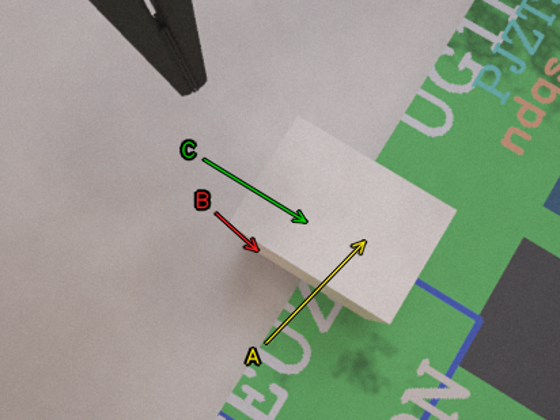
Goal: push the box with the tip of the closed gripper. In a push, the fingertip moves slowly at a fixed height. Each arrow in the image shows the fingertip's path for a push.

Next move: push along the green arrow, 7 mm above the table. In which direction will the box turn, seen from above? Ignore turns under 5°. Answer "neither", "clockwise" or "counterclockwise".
neither

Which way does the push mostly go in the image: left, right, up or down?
right
